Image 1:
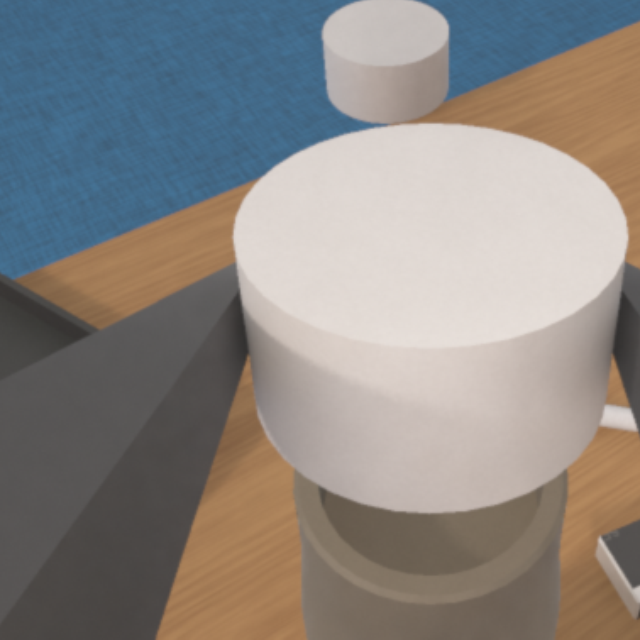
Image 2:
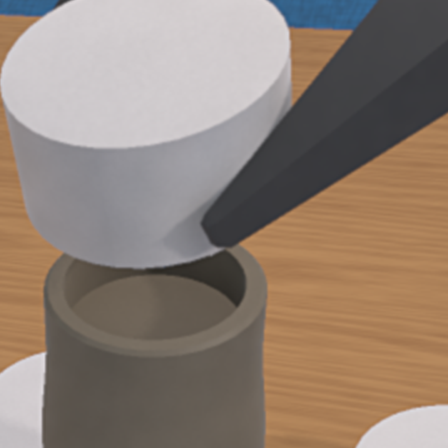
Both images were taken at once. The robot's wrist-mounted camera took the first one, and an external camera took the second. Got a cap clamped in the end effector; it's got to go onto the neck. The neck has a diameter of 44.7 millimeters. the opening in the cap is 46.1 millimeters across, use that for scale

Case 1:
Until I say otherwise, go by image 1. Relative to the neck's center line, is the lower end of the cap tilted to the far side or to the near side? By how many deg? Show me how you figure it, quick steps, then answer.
If it were straight, the cap would be seen about 39° from end-on
It's seen about 47° from end-on
Its upper end leans 47 - 39 = 8° to the far side, so its lower end points to the near side
Final answer: 8° to the near side

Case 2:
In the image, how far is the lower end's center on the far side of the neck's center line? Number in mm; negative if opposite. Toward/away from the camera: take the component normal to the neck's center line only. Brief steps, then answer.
Image 1: lower end at (430, 375), neck at (430, 470)
Image 2: lower end at (155, 178), neck at (153, 282)
Let g be the gap along the axis, d the offset away from image 1's camera, and s the offset to the right in image 1
s ≈ 0.0 mm
In image 1 it looks 13.5 mm out along the axis: 0.55 g + 0.83 d = 13.5
In image 2 it looks 19.9 mm out along the axis: 0.8 g - 0.42 d + 0.43 s = 19.9
Solving: g = 24.8 mm, d = -0.2 mm
Final answer: -0.2

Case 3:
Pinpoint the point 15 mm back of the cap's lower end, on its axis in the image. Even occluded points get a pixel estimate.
(430, 294)

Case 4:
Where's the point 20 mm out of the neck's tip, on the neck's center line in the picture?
(430, 394)

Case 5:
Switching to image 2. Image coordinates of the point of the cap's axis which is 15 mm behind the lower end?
(148, 115)

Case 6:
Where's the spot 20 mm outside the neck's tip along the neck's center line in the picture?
(154, 200)

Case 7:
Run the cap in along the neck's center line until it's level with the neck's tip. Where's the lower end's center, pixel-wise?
(154, 282)

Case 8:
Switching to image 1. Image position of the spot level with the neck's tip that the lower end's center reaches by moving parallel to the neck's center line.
(430, 472)

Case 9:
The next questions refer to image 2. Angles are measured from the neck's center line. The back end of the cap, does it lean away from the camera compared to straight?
No

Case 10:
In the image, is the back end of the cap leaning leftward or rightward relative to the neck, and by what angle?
Leftward, 6°

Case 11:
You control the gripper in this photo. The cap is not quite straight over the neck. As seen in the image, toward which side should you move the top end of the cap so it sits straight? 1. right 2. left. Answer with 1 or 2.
1
